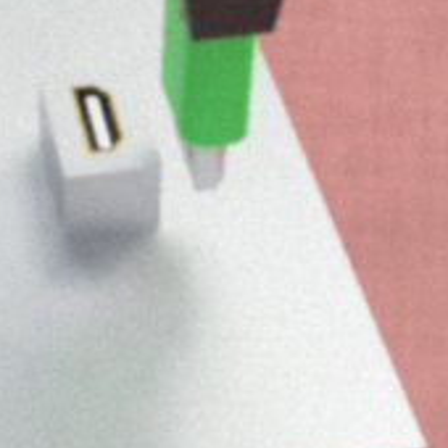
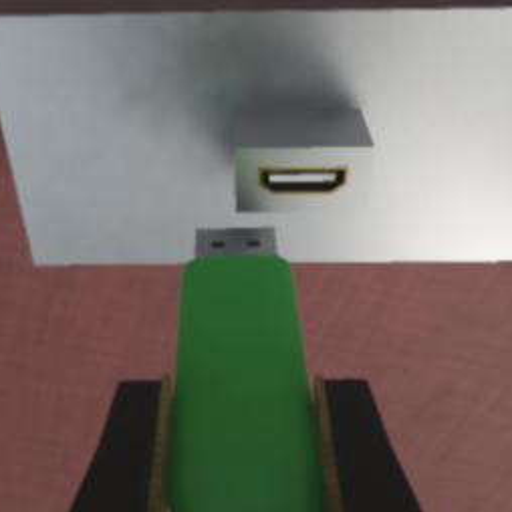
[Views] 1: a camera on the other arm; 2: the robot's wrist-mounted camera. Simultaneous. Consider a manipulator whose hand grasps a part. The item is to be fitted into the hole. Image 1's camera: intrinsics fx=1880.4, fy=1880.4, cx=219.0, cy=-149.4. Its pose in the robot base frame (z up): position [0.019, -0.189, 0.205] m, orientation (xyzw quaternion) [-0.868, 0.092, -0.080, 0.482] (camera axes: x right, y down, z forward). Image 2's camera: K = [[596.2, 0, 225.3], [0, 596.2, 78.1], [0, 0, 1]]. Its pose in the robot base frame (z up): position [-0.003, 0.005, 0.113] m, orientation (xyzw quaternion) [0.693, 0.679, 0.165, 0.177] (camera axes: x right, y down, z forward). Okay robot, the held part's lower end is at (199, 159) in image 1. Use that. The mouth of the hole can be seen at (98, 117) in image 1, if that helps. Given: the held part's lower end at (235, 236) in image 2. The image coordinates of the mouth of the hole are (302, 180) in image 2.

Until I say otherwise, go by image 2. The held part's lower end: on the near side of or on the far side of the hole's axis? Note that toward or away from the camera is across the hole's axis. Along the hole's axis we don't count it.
Far side
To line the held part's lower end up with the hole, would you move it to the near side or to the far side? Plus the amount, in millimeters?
Near side, 11.2 mm
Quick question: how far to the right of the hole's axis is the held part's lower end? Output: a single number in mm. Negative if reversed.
-12.6
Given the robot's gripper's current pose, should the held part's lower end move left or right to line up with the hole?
Right
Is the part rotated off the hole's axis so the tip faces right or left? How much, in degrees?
Left, 1 deg
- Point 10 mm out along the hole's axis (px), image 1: (99, 61)
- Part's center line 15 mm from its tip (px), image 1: (205, 72)
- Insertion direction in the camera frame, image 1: [-0.05, 0.85, 0.52]
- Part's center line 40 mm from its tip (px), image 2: (244, 471)
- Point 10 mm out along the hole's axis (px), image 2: (309, 220)
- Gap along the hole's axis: 0.3 mm
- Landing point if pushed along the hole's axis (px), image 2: (235, 235)
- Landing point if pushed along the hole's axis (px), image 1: (199, 161)
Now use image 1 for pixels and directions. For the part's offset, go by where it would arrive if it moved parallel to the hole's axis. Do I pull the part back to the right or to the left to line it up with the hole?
left
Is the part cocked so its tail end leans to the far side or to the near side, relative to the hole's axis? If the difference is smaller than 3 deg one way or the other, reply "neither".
neither
